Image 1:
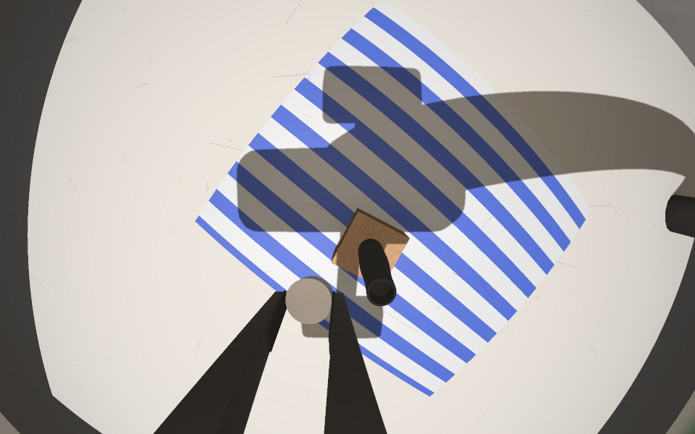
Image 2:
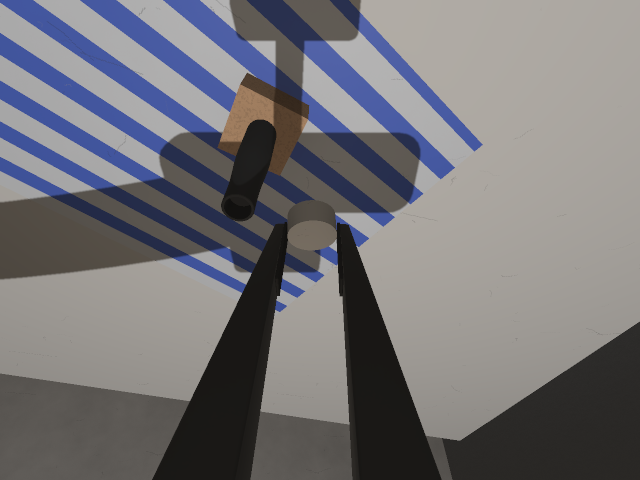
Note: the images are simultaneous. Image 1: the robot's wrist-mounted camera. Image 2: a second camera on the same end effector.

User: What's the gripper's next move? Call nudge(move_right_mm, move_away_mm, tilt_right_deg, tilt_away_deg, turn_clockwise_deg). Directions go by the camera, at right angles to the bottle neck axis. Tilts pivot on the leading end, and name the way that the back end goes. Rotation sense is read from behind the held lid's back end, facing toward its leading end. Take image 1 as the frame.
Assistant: nudge(33.3, -0.7, 3, 14, 0)
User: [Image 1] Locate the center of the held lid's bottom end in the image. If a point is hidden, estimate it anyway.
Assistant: (312, 297)
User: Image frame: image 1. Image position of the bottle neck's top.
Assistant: (381, 292)
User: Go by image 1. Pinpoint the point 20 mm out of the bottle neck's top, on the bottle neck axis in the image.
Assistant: (386, 310)
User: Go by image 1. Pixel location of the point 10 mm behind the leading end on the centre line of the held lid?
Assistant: (308, 301)
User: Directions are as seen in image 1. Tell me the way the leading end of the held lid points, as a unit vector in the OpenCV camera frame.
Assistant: [0.05, 0.10, 0.99]
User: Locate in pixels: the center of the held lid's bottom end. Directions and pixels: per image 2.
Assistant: (311, 215)
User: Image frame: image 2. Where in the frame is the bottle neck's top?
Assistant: (237, 208)
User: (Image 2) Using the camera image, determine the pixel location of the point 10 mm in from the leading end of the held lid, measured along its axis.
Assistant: (312, 234)
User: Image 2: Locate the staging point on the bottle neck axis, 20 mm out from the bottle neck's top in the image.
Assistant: (228, 236)
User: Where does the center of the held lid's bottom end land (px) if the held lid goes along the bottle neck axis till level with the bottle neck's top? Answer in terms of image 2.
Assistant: (311, 208)
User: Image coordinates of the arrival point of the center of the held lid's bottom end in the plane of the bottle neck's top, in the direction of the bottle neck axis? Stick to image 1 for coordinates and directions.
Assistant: (313, 293)
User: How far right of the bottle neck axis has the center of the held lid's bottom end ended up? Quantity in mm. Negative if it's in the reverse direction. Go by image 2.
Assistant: +32.5
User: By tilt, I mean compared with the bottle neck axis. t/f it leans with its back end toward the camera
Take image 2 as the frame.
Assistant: false
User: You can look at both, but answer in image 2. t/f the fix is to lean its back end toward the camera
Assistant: true
